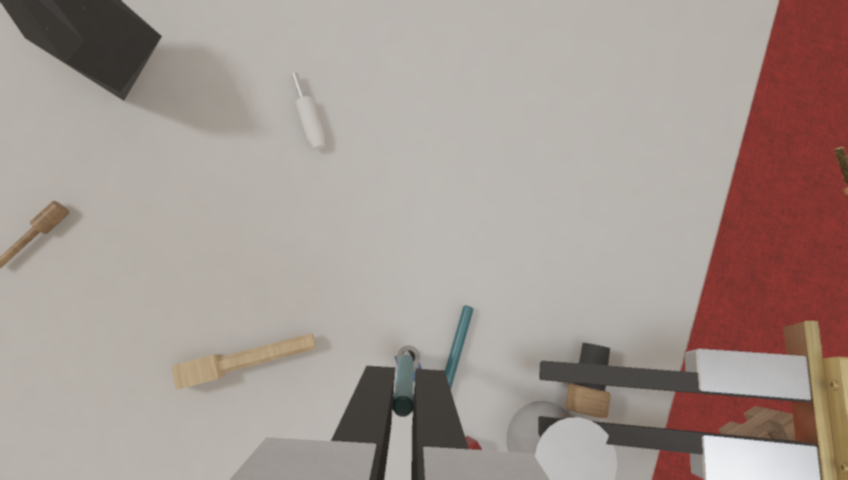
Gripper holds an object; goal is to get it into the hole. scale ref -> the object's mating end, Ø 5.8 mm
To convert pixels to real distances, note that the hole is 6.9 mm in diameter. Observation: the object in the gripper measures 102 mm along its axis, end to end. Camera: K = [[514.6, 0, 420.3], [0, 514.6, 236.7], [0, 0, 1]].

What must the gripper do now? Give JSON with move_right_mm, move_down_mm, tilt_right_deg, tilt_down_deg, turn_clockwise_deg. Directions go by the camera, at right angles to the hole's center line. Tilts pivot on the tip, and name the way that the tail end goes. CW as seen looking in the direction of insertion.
{"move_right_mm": 1.0, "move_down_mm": 2.4, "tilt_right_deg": 1, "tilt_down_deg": -16, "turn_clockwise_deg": 0}
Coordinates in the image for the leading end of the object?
(406, 351)
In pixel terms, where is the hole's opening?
(408, 356)
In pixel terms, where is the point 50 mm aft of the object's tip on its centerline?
(405, 372)
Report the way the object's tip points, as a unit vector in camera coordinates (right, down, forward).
[-0.02, 0.06, 1.00]
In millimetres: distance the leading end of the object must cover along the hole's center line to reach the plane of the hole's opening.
Can't tell exactly when looking along the axis: probably 0 to 5 mm. A side view would settle it.
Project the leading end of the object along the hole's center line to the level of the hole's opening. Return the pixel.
(406, 352)
